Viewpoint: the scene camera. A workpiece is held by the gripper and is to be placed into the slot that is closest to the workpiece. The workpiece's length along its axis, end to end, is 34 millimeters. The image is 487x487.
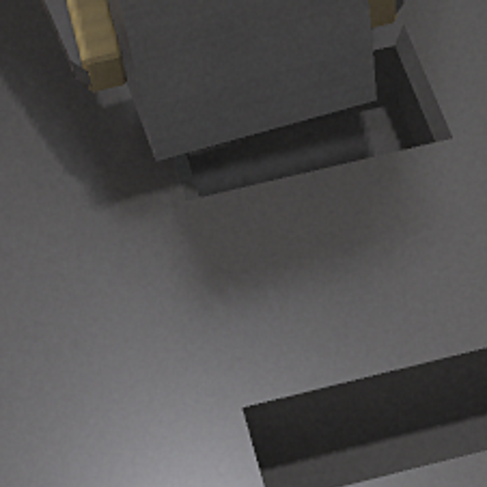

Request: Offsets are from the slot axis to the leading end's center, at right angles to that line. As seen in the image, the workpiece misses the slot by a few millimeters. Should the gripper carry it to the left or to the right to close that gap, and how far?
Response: To the right, 6.2 mm
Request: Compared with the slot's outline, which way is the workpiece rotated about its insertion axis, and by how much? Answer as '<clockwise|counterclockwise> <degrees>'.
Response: counterclockwise 4
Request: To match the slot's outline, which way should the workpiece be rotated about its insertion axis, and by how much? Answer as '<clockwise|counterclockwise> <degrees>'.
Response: clockwise 4
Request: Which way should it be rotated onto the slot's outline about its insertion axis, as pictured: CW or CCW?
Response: CW
